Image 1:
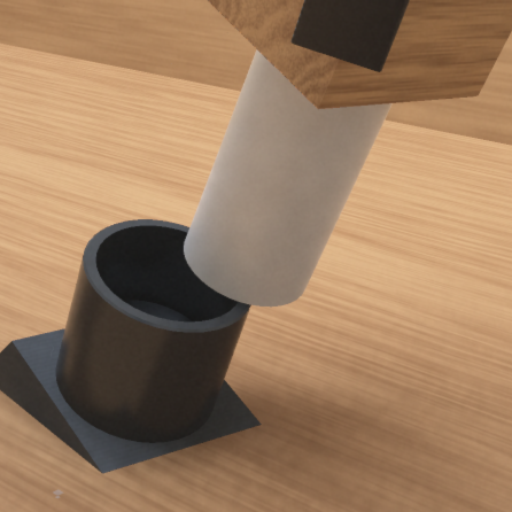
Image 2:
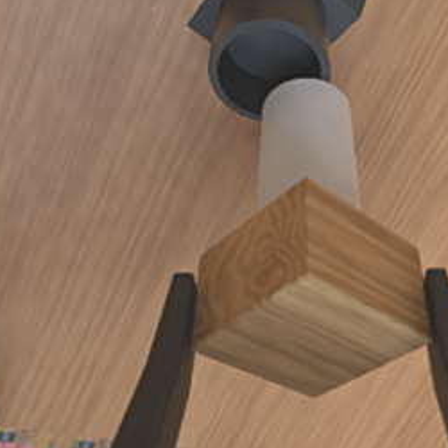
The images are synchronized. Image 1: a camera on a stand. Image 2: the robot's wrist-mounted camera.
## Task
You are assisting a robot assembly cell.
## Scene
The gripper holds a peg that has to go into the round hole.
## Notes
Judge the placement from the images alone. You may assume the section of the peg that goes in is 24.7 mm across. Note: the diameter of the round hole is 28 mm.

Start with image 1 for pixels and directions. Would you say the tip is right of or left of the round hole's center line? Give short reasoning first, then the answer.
Tip at (245, 263), round hole at (169, 271)
Gap along the axis ≈ 0.8 mm
Pushed straight in, it lands at (244, 266)
Its miss has a component of 69.5 px right
Scale that way ≈ 5.31 px/mm
Offset = 69.5 / 5.31 = 13.1 mm
Final answer: Right
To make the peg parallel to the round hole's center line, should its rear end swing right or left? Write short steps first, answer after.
Tip at (245, 263)
30 mm back along its center line: (299, 133)
If it were straight, that would be at (292, 131)
The difference has a component of 8.3 px right
At about 5.71 px/mm, that's 8.3 / 5.71 = 1.5 mm
Its rear end leans asin(1.5 / 30) = 3° that way, so its tip points left
Final answer: Left
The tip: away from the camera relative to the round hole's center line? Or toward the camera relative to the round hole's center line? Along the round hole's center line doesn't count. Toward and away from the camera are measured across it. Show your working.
Image 1: tip at (245, 263), round hole at (169, 271)
Image 2: tip at (306, 114), round hole at (269, 74)
Let g be the gap along the axis, d the offset away from image 1's camera, and s the offset to the right in image 1
s ≈ 13.1 mm
In image 1 it looks 5.8 mm out along the axis: 0.8 g + 0.6 d - 0.02 s = 5.8
In image 2 it looks 11.0 mm across the axis (right is positive): 0.99 d + 0.15 s = 11.0
Solving: g = 0.7 mm, d = 9.1 mm
Final answer: Away
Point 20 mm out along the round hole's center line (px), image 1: (196, 184)
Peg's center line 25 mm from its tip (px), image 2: (307, 178)
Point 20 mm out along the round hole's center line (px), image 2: (266, 120)
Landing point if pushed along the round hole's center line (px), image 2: (306, 112)
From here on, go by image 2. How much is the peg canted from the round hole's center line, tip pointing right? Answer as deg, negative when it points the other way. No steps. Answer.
0
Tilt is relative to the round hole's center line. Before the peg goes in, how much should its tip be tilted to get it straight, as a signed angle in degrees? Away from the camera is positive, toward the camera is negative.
+3°
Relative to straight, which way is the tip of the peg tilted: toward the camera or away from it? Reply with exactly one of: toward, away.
toward
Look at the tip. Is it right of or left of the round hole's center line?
Right
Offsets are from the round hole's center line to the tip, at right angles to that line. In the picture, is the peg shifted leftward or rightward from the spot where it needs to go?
It's shifted rightward.
